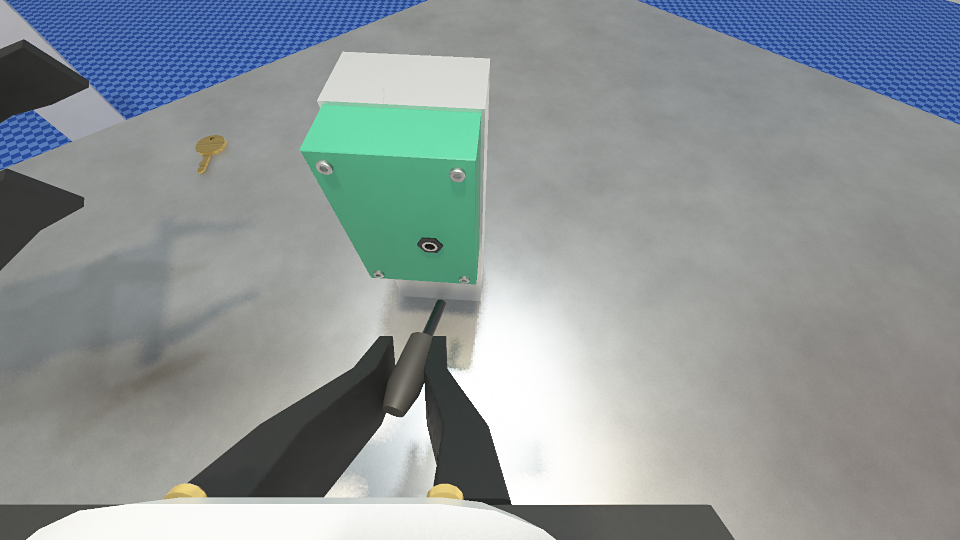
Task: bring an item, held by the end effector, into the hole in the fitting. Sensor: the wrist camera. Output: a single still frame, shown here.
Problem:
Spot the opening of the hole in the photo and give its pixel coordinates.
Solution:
(429, 246)
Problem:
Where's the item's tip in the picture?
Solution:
(442, 302)
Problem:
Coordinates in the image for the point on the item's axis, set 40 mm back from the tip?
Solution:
(396, 403)
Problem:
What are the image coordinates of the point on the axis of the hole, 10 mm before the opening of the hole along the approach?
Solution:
(426, 268)
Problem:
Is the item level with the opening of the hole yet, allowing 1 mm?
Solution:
No
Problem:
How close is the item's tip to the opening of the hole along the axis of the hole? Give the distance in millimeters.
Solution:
22.3 mm
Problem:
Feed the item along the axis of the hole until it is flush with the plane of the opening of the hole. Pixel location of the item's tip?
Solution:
(448, 252)
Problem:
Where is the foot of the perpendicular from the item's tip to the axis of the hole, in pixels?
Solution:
(420, 296)
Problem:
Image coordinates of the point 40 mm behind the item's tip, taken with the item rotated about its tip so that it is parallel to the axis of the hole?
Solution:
(425, 417)
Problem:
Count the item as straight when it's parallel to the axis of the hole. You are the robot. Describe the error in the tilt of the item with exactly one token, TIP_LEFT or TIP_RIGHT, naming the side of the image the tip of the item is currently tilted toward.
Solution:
TIP_RIGHT
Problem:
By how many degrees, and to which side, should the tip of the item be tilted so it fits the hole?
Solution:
13.3° to the left
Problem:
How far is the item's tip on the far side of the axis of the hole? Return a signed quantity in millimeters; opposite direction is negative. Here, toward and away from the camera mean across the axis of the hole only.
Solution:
1.9
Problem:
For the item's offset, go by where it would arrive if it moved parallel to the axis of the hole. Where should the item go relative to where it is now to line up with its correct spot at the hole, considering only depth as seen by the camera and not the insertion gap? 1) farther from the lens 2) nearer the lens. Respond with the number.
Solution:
2
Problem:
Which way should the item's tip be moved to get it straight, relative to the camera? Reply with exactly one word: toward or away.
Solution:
toward
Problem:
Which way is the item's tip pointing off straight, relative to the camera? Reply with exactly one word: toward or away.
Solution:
away
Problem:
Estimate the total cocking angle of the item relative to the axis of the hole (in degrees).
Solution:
18.3°
